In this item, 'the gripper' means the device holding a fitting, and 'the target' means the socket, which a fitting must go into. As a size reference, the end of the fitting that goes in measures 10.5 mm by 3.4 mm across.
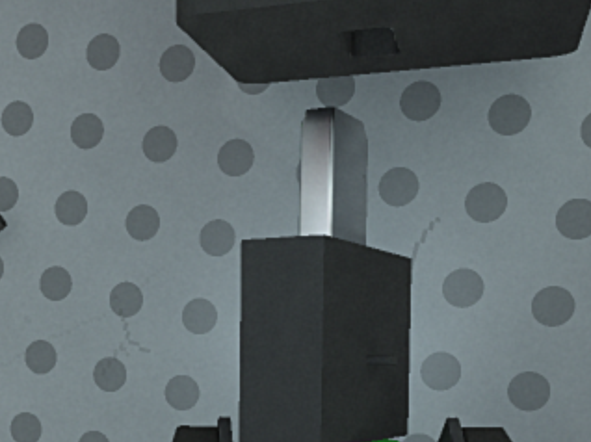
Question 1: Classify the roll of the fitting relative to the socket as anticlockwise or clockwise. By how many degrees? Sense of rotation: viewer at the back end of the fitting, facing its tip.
Anticlockwise, 13 deg

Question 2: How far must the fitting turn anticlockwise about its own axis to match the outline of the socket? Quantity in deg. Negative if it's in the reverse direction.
-13

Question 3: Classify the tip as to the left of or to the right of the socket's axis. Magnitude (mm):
Left, 3.3 mm

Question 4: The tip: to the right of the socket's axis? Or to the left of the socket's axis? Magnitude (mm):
Left, 3.3 mm

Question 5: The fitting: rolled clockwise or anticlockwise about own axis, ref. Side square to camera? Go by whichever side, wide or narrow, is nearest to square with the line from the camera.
Anticlockwise

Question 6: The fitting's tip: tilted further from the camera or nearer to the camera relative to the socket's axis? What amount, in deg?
Further, 2 deg

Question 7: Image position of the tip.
[335, 116]

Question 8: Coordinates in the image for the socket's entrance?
[370, 44]

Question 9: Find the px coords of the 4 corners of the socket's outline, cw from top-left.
[338, 32], [390, 26], [399, 55], [352, 59]

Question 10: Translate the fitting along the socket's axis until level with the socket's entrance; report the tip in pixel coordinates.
[335, 52]

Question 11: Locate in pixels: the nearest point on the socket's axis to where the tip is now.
[369, 109]

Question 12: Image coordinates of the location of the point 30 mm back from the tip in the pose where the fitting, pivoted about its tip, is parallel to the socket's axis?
[333, 417]
